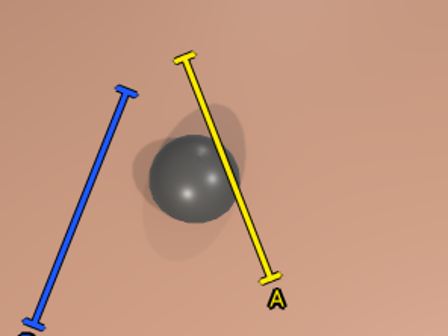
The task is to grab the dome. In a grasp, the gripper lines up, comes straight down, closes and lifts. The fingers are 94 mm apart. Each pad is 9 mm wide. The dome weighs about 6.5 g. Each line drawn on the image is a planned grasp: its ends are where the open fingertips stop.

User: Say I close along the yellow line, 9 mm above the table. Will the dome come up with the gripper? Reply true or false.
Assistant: false
